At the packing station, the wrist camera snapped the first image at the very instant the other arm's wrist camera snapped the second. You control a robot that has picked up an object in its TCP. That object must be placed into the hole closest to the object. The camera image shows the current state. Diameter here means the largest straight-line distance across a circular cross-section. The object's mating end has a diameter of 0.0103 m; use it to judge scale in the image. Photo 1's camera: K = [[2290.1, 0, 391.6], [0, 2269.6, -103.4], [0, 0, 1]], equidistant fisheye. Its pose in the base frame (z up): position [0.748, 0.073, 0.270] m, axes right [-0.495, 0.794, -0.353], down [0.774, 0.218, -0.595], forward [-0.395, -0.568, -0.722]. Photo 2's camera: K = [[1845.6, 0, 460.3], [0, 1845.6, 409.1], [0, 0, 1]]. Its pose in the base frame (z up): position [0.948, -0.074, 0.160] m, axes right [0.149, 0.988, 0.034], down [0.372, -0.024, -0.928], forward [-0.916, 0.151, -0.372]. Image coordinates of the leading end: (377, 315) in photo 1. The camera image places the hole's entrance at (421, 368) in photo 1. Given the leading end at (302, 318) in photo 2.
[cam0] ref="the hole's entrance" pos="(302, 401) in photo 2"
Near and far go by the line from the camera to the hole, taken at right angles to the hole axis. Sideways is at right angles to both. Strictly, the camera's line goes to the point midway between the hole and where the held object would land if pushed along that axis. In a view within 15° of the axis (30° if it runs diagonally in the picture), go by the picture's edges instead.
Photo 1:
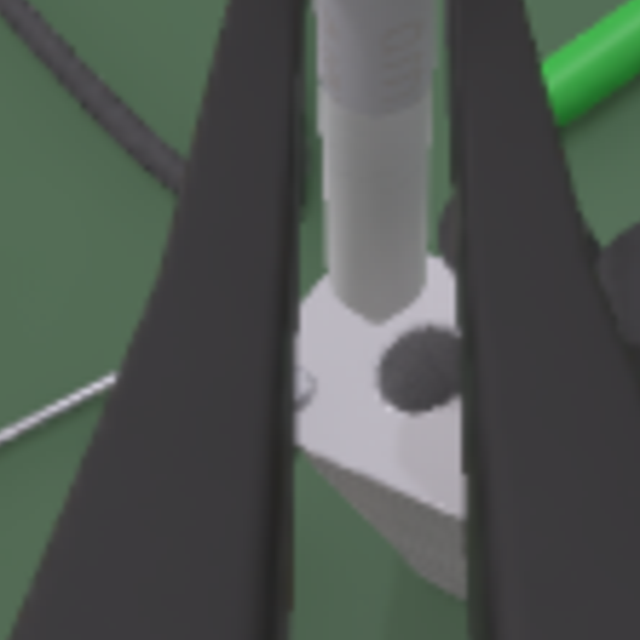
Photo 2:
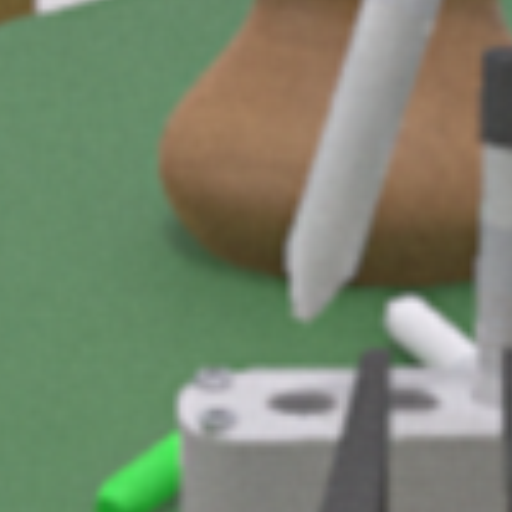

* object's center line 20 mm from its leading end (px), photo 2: (343, 189)
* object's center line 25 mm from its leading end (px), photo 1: (376, 194)
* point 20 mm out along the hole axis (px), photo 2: (303, 275)
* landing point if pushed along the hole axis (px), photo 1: (420, 368)
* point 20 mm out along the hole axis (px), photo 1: (355, 286)

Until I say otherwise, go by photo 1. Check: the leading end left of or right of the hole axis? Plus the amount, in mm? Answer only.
0 mm
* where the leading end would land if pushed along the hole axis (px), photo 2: (302, 401)
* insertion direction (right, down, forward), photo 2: [-0.03, 0.93, 0.37]
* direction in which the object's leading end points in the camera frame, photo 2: [-0.31, 0.94, 0.14]

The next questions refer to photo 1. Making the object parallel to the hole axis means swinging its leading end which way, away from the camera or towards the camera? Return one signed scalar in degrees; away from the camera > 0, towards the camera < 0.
-12.3

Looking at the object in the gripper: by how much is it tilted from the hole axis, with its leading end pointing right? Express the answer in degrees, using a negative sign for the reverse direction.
-16.9

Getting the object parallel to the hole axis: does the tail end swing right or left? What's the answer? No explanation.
left

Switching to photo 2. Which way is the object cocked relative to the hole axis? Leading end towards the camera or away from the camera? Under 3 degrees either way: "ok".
towards
